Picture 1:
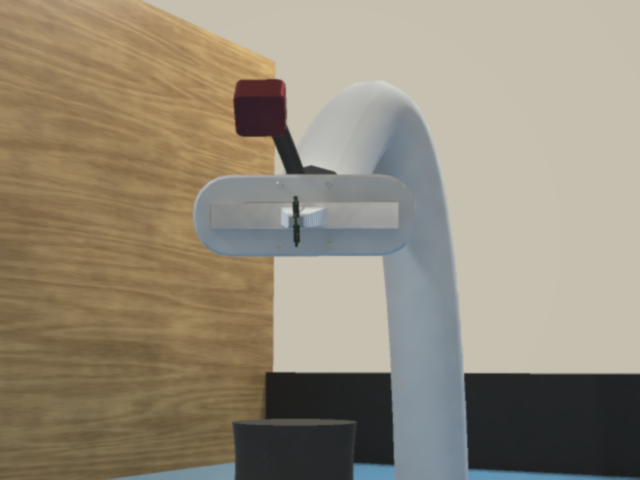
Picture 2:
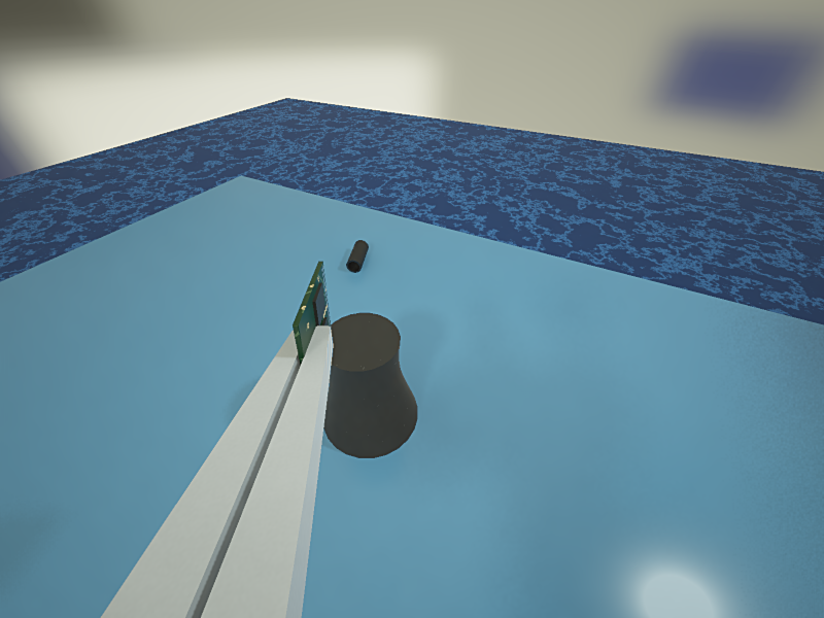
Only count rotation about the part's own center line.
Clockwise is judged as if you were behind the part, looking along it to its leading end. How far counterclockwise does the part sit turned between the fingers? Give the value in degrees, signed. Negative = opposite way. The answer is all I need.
-1
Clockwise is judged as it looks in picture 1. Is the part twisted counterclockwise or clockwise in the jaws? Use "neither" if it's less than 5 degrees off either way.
neither
